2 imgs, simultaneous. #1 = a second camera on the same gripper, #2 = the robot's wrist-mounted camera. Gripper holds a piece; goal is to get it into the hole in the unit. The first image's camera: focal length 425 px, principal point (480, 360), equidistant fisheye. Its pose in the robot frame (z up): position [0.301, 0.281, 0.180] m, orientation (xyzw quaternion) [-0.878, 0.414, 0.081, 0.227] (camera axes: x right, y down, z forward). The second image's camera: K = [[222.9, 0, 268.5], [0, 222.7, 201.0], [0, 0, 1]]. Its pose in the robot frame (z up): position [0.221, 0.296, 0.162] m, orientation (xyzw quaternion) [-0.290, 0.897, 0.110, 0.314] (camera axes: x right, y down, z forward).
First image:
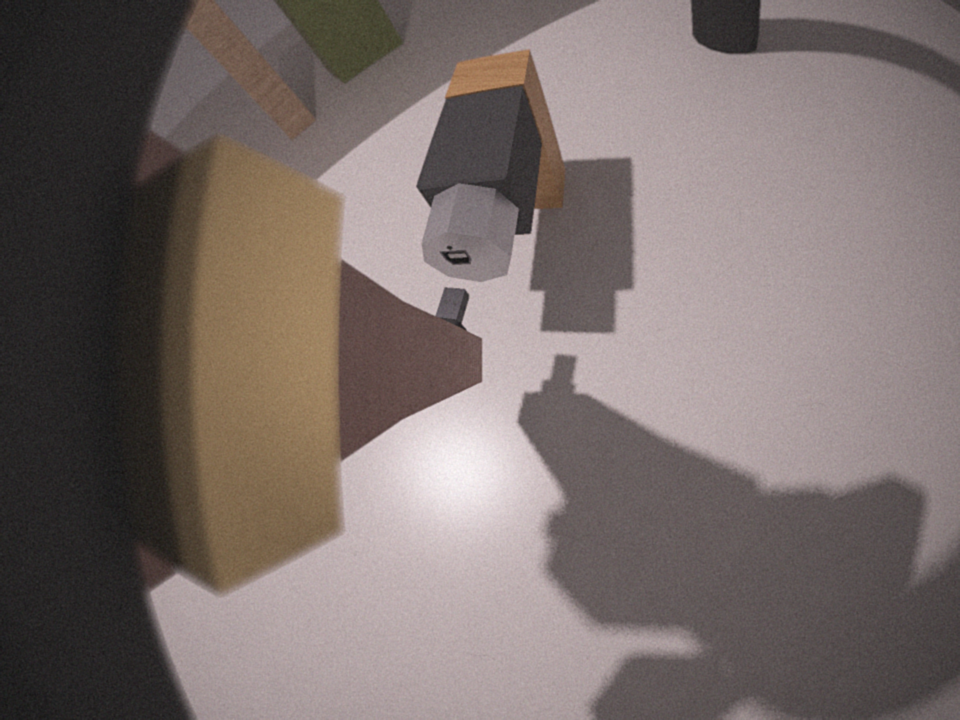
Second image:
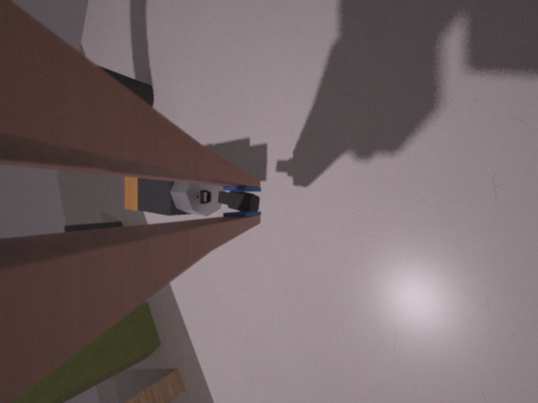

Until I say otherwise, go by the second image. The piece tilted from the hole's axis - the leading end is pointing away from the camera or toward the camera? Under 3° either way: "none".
none
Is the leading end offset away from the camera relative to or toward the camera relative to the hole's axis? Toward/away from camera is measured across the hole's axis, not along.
away
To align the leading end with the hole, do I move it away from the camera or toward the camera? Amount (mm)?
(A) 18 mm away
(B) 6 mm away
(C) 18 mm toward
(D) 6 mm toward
D
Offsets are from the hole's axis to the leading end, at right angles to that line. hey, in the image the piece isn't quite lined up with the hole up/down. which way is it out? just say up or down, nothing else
up
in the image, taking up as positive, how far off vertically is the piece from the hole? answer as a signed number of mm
+1 mm
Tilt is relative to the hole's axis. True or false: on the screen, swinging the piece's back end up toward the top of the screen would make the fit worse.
False
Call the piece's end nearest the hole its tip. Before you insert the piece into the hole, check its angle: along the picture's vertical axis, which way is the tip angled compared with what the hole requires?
Up
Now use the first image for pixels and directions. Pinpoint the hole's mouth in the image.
(457, 257)
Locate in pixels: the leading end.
(458, 292)
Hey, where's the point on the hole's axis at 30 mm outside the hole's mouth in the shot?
(440, 337)
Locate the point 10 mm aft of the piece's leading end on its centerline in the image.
(450, 318)
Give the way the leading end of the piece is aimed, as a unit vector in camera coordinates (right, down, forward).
[0.25, -0.93, 0.26]
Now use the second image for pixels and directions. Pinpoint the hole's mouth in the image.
(205, 196)
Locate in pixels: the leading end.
(222, 196)
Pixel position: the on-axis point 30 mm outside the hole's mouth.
(235, 198)
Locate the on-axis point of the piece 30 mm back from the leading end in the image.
(253, 203)
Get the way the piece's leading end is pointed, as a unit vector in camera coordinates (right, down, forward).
[-0.77, -0.15, 0.62]
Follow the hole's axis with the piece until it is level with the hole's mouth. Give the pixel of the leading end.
(212, 196)
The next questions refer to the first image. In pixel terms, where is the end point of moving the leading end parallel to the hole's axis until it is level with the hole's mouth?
(464, 266)
